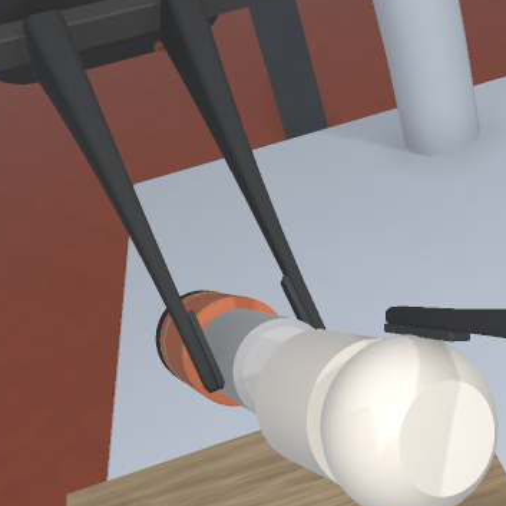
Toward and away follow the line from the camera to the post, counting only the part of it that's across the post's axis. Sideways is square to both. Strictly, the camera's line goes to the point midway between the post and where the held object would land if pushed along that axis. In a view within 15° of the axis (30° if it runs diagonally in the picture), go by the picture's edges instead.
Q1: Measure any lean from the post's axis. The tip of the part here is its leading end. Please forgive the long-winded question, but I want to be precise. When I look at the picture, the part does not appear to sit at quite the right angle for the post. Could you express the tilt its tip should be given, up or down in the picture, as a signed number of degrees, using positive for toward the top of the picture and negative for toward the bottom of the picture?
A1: +2.9°
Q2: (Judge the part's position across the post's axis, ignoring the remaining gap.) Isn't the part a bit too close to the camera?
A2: No
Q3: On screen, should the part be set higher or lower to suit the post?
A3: higher
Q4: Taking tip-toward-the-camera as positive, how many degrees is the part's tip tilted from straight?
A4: 6.7 degrees
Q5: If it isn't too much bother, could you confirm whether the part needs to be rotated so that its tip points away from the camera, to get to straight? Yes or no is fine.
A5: Yes
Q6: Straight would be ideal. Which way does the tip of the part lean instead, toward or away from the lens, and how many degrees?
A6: Toward the lens, 6.7°
